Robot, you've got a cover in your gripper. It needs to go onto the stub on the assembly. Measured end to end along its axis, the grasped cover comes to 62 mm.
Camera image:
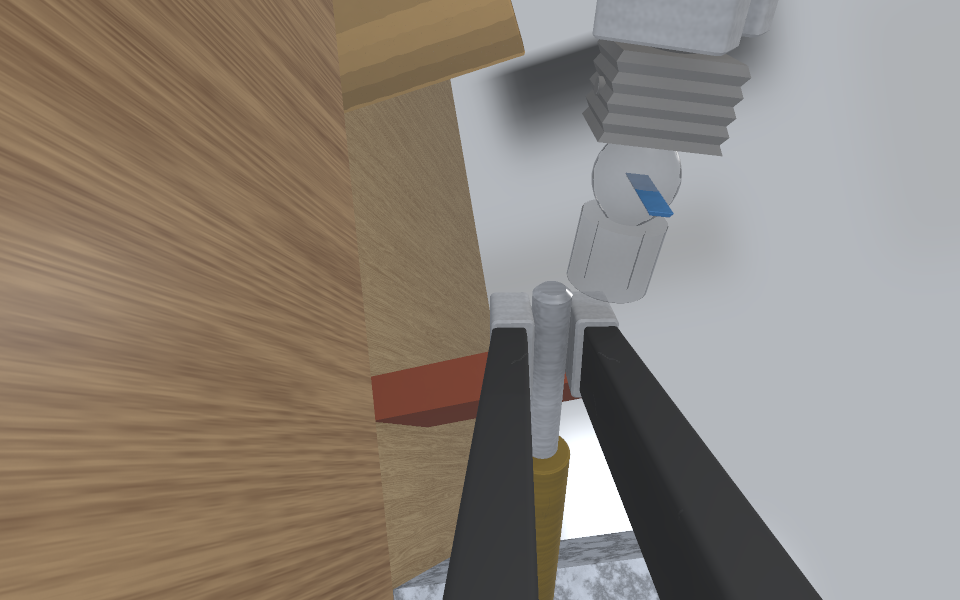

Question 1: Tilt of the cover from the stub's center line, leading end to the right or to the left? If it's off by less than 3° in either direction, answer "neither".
Left
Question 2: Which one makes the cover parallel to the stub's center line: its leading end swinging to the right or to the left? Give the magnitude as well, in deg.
Right, 7°
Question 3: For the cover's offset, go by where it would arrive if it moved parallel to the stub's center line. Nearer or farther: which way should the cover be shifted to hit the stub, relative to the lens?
Farther
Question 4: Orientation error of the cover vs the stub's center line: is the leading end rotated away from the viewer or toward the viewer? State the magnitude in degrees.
Toward, 2°
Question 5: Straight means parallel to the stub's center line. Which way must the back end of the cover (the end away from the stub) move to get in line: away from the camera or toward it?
Toward it
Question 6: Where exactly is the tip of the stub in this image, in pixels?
[552, 288]
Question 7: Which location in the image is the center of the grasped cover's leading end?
[606, 281]
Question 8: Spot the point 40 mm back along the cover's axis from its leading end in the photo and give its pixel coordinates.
[664, 75]
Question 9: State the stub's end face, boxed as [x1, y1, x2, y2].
[539, 280, 566, 295]
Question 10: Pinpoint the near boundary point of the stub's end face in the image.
[551, 295]
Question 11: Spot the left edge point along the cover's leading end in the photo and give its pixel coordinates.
[566, 273]
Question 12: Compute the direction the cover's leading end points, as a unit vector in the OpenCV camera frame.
[-0.11, 0.83, 0.55]
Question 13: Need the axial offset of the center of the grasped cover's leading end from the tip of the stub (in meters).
0.004 m
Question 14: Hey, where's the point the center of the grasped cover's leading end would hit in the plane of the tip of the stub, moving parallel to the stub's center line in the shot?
[604, 296]
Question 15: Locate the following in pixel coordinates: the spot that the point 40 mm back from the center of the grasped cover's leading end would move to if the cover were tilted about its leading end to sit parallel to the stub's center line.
[634, 73]
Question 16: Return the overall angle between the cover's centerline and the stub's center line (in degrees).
7°
